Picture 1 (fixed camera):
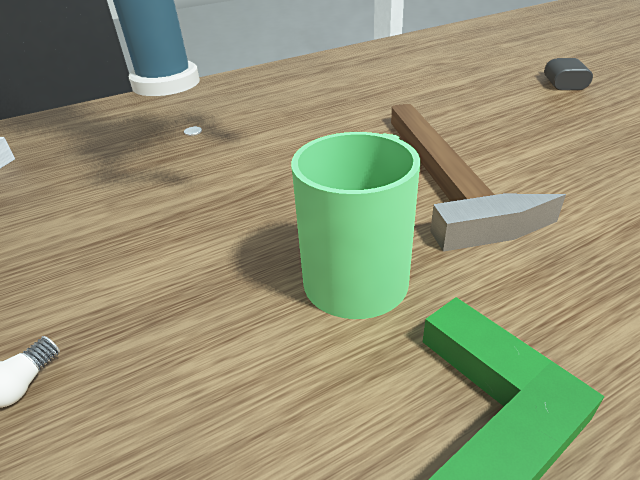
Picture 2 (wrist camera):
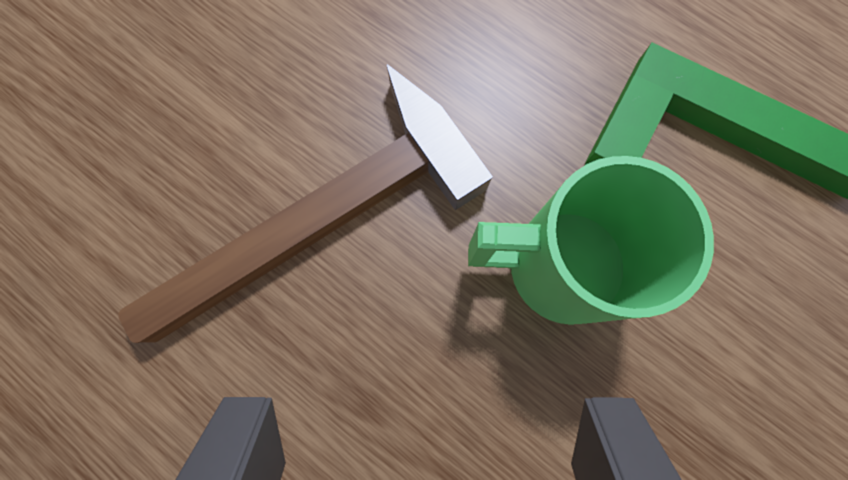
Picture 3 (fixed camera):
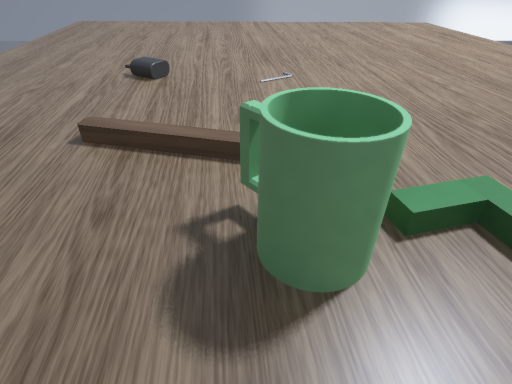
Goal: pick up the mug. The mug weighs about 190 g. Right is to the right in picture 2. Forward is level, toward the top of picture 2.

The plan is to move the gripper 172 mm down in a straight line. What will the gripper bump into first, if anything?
The table
